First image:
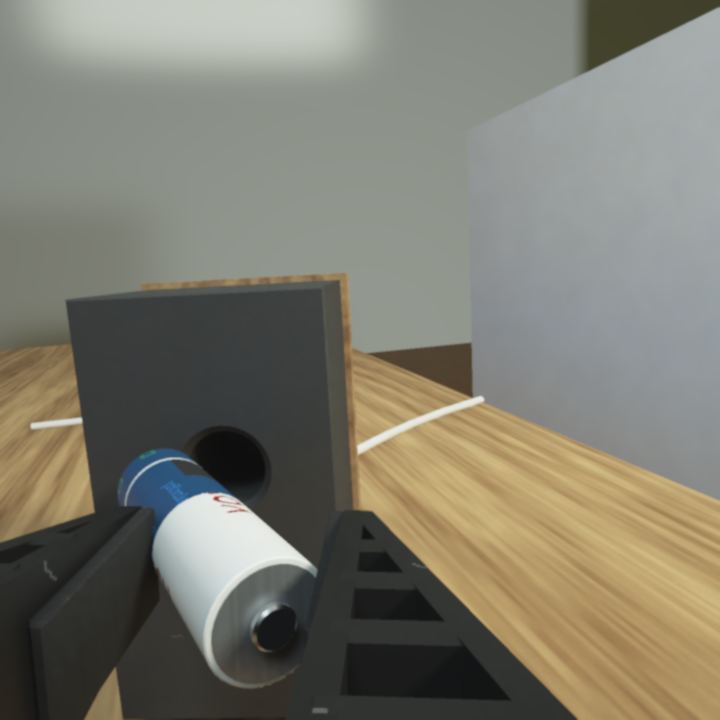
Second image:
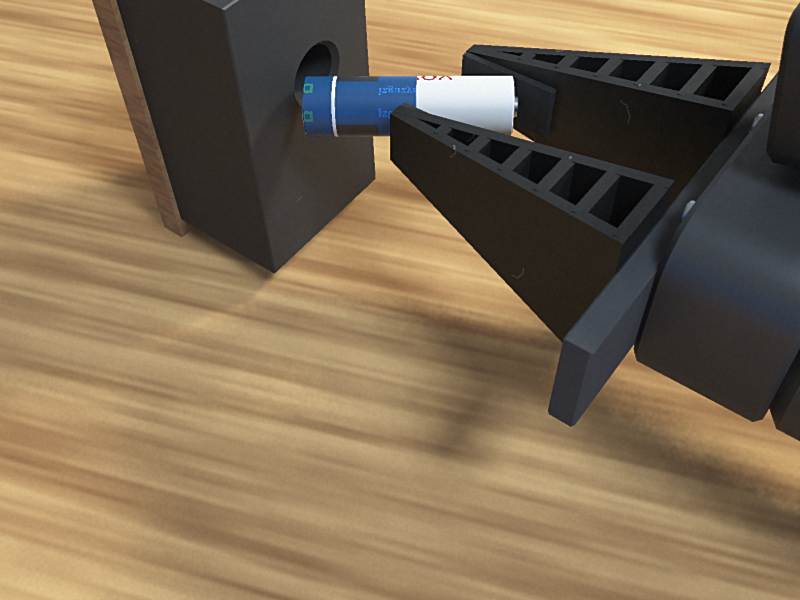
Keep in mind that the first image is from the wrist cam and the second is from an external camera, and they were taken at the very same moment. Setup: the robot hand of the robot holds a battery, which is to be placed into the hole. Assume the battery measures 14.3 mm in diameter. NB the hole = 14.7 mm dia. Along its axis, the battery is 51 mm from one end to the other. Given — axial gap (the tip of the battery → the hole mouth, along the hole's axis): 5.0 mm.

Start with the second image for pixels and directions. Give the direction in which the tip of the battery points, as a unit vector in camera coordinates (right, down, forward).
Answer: [-1.00, -0.01, 0.05]

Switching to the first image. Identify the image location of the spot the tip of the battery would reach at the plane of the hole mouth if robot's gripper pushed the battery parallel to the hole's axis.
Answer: (170, 477)

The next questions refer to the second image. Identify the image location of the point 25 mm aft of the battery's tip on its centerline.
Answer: (408, 106)

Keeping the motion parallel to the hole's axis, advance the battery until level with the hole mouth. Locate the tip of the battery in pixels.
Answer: (290, 98)

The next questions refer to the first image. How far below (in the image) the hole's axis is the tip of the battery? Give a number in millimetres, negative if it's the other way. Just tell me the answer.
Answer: 1.3

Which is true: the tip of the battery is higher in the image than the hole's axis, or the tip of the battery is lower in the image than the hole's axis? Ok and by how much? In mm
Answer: 1.3 mm lower

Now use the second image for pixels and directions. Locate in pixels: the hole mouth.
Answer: (317, 74)

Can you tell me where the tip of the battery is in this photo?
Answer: (306, 106)

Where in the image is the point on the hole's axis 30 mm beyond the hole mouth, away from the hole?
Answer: (414, 119)

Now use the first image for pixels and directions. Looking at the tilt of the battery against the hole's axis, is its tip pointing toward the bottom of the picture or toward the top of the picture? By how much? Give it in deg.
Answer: 2 deg down

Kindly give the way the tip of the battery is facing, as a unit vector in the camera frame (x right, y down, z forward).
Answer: [-0.53, -0.10, 0.84]

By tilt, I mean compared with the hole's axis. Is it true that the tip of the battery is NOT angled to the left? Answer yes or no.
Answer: no

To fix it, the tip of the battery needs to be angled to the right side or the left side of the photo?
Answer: It needs to be angled to the right side.

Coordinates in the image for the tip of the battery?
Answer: (159, 487)

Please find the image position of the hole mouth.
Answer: (224, 471)

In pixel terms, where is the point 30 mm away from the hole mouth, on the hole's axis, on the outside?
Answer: (163, 550)

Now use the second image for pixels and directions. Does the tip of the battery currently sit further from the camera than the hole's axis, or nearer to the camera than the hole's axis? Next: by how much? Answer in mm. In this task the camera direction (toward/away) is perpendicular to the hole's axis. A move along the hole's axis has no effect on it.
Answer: 6.5 mm nearer
